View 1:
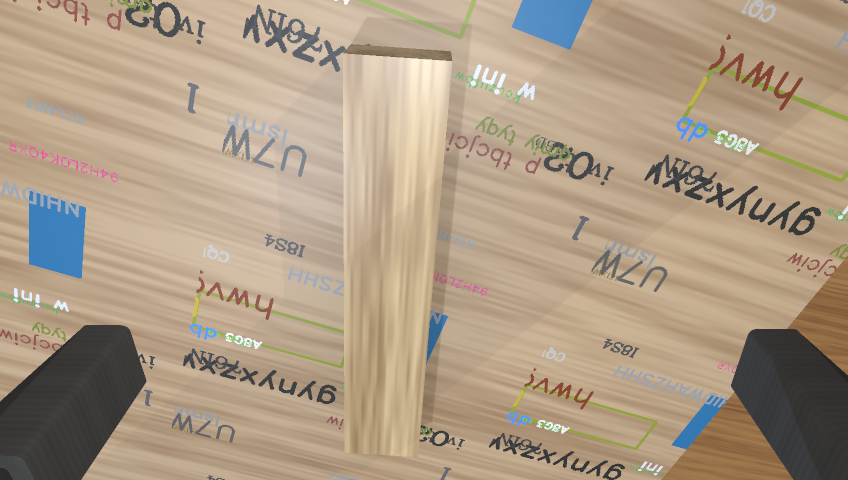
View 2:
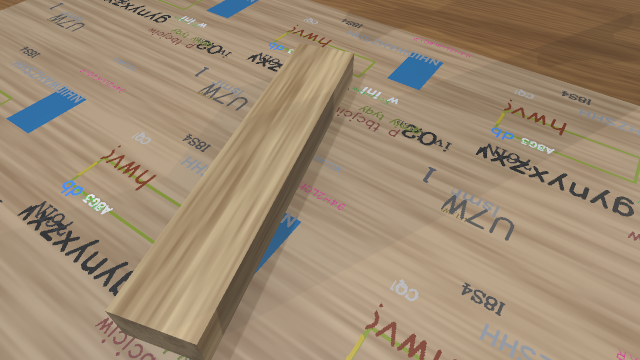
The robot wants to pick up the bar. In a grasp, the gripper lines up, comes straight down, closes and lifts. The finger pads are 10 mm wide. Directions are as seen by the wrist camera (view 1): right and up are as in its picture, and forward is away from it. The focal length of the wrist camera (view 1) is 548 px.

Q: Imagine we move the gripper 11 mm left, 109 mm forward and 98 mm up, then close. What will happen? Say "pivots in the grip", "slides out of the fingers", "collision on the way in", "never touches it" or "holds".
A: never touches it

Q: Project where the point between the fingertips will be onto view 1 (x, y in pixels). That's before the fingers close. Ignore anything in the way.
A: (397, 23)
